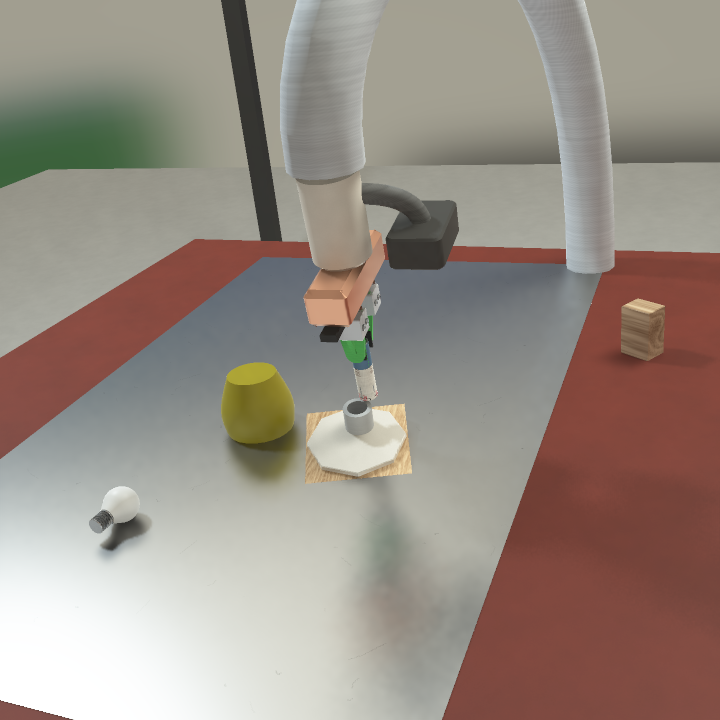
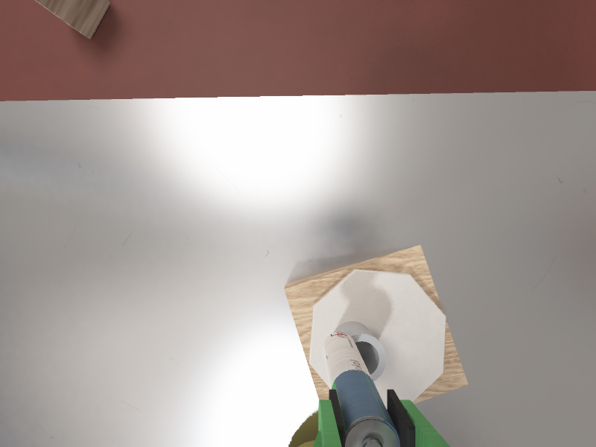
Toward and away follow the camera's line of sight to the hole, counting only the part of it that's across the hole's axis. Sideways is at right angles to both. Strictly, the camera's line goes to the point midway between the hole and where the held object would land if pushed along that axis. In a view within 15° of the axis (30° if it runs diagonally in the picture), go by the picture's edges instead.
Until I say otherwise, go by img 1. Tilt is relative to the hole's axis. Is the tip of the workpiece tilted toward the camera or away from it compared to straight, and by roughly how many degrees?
Toward the camera, 3°

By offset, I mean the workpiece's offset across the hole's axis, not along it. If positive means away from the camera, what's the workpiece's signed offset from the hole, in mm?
+8 mm

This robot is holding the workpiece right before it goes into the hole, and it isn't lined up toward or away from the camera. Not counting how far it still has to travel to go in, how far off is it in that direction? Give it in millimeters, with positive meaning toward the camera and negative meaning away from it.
-8 mm

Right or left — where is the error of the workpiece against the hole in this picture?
Right

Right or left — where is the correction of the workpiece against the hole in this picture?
Left

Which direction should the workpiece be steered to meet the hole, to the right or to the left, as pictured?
It should be steered to the left.

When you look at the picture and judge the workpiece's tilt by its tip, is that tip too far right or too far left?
The tip is too far right.
